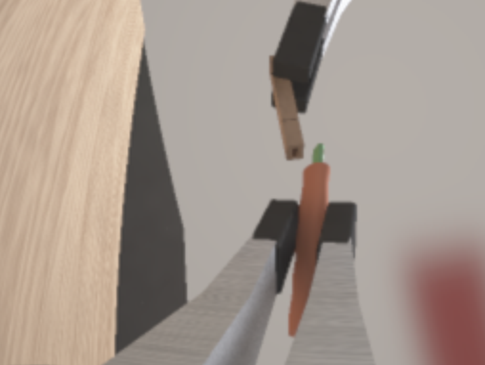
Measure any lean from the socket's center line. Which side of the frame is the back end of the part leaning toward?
Left
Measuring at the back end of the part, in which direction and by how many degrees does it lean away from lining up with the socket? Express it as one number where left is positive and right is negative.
+16°
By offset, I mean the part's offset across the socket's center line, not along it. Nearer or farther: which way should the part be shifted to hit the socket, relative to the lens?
Farther
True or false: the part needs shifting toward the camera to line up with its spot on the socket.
False
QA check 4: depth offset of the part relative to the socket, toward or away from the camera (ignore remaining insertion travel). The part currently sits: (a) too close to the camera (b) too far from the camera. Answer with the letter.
a
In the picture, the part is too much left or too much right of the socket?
Too much right
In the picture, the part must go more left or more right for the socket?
More left
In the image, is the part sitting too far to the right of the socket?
Yes
